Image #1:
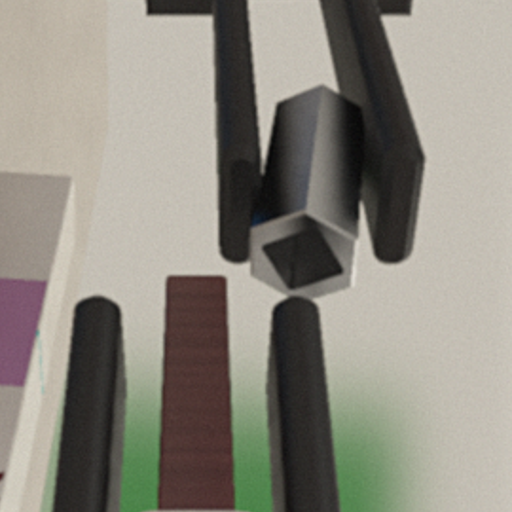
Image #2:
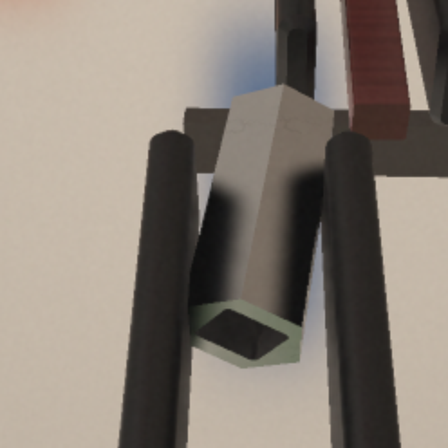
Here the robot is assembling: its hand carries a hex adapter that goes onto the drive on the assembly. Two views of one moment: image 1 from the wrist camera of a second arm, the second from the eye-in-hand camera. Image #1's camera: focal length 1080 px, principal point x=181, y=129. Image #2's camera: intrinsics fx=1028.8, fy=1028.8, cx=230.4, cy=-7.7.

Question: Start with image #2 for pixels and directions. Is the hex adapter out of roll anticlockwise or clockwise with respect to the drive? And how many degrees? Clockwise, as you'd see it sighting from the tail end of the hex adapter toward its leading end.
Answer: clockwise, 30°
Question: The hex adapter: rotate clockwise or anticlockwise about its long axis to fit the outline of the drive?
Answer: anticlockwise
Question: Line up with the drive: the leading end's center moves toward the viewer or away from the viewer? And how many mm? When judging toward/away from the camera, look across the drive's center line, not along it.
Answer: away, 4 mm
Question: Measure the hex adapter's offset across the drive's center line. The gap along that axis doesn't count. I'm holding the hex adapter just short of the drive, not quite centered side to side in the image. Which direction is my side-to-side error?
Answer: Leftward.
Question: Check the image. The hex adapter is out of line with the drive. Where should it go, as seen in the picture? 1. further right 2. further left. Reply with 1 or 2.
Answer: 1
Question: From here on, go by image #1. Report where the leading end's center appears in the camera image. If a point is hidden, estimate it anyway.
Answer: x=302, y=259
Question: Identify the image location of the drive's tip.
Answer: x=196, y=298
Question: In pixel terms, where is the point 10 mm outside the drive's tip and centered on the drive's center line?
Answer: x=196, y=238
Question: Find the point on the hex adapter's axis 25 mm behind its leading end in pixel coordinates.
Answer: x=319, y=131
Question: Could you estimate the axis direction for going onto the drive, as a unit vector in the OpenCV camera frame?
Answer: [-0.01, 0.54, -0.84]
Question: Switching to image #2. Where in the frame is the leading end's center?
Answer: x=282, y=120
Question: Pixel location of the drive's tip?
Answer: x=380, y=122
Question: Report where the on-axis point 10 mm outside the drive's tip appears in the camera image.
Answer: x=388, y=195
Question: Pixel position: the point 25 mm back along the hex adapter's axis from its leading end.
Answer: x=242, y=327
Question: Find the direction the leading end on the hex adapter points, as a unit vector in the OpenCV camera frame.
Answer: [0.18, -0.67, 0.72]
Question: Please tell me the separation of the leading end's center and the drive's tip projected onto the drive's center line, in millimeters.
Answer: 3 mm
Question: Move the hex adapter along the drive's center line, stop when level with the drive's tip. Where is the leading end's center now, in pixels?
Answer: x=282, y=103
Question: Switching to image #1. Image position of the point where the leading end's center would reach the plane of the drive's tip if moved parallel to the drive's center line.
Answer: x=304, y=275
